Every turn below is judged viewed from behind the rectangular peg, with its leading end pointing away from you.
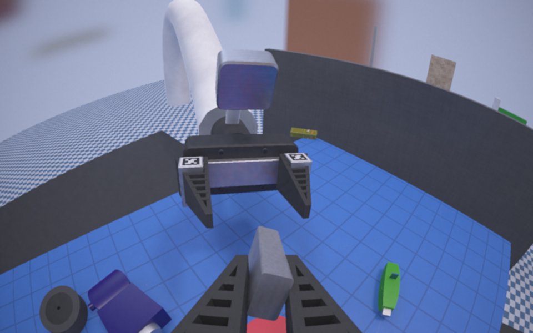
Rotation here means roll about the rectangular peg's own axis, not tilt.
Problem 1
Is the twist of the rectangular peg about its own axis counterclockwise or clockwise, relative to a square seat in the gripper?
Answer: Clockwise
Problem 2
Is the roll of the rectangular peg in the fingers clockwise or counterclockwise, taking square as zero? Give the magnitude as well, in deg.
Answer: Clockwise, 18 degrees
